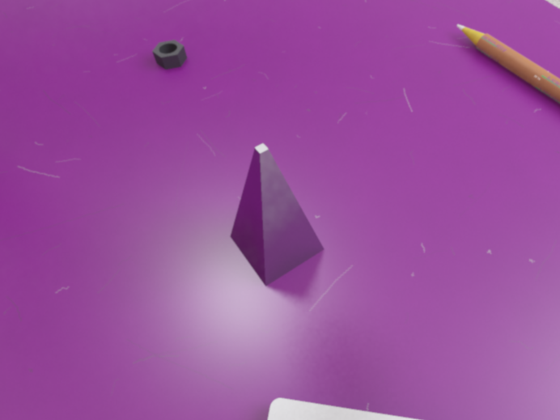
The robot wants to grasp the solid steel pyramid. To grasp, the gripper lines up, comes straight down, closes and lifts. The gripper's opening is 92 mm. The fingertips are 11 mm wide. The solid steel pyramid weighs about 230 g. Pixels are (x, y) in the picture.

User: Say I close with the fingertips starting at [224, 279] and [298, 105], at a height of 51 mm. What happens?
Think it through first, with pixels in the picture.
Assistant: Way in: clear.
The fingers overlap it by 16 mm from their tips.
Width at the pads: 14 mm
Once gripped, the pads press on it about 20° from head-on.
Weight: about 230 g
Center of mass: [273, 221], 1 mm horizontally from the middle of where it's gripped
The pads can hold that.
Answer: It's held firmly, and lifts cleanly.
